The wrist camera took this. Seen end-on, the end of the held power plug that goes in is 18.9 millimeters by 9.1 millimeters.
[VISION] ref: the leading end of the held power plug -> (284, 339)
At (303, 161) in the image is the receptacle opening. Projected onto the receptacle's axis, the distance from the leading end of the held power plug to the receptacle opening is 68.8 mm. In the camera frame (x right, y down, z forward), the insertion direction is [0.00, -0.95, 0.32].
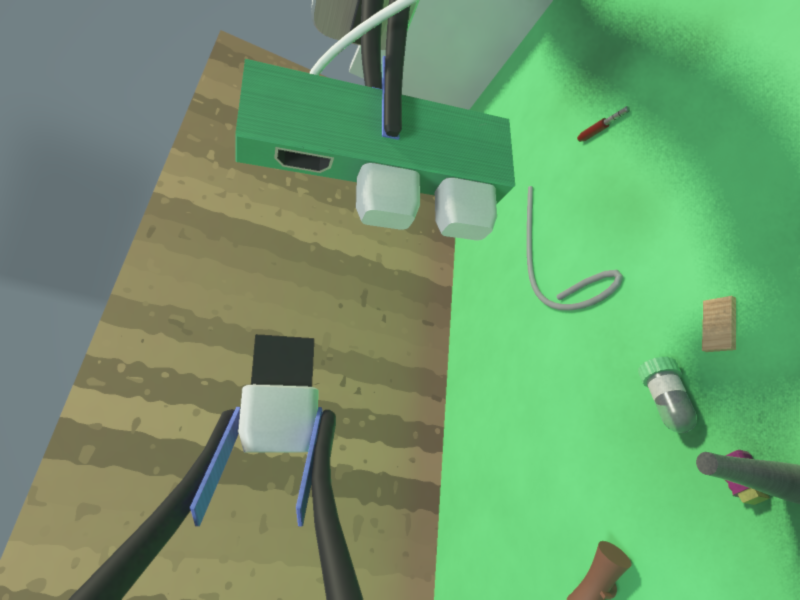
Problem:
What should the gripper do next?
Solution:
Move the held power plug 2.0 mm right and 1.7 mm toward the camera. Then slide it straight in.
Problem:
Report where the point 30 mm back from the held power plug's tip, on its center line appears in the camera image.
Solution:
(277, 432)
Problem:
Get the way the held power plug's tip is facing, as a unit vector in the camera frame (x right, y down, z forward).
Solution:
[-0.01, -0.95, 0.32]
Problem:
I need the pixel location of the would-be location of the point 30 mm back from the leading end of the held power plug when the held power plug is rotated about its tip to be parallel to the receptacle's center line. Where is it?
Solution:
(277, 432)
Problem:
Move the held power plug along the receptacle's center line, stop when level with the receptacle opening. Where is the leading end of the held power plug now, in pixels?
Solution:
(297, 163)
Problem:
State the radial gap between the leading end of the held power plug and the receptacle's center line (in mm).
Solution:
2.6 mm
